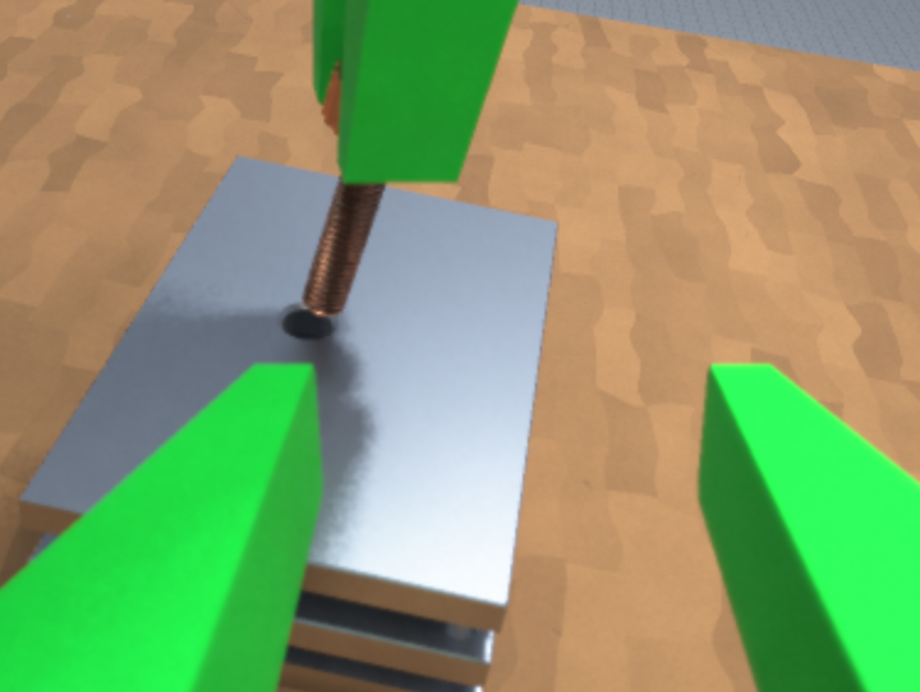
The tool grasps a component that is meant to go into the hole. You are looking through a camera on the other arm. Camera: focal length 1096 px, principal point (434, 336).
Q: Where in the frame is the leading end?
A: (322, 303)
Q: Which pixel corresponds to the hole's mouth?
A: (307, 320)
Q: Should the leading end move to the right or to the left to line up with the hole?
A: left
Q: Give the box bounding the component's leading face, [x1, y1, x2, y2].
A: [301, 290, 343, 317]
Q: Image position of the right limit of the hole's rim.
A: (332, 323)
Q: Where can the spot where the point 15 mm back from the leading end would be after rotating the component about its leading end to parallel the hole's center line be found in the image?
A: (329, 233)
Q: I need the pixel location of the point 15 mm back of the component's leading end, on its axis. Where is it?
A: (345, 234)
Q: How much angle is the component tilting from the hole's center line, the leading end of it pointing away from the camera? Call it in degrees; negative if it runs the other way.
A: -2
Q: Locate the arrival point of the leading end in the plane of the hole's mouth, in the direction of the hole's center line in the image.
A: (320, 322)
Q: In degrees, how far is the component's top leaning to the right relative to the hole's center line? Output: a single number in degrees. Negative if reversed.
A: 10
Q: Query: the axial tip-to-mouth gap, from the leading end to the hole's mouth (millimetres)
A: 4.3 mm
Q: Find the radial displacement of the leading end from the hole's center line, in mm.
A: 2.4 mm
